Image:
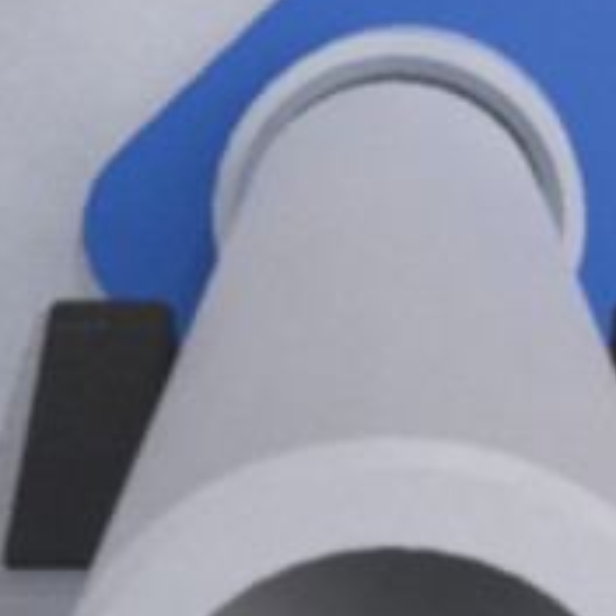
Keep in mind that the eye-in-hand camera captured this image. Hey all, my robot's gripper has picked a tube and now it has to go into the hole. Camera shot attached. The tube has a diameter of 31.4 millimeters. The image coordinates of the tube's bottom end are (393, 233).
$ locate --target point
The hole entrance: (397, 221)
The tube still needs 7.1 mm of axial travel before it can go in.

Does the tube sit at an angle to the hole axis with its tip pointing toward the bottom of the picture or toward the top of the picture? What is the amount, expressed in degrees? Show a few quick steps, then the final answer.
Tip at (393, 233)
50 mm back along its center line: (393, 366)
If it were straight, that would be at (355, 339)
The difference has a component of 27.4 px toward the bottom of the picture
At about 12.55 px/mm, that's 27.4 / 12.55 = 2.2 mm
Its tail end leans asin(2.2 / 50) = 3° that way, so its tip points toward the top of the picture
So: Up, 3°
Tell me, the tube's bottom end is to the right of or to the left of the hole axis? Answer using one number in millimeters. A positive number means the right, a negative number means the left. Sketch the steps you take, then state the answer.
Tip at (393, 233), hole at (397, 221)
Gap along the axis ≈ 7.1 mm
Pushed straight in, it lands at (397, 222)
Its miss has a component of 0.2 px to the left
Scale that way ≈ 9.28 px/mm
Offset = 0.2 / 9.28 = 0.0 mm
So: 0.0
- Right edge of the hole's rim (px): (546, 223)
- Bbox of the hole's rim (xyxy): [251, 74, 545, 365]
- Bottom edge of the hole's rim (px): (397, 365)
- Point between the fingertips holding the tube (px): (393, 364)
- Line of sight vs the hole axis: 10°
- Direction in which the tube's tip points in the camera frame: [0.00, -0.22, 0.97]
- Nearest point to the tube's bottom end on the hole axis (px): (393, 232)
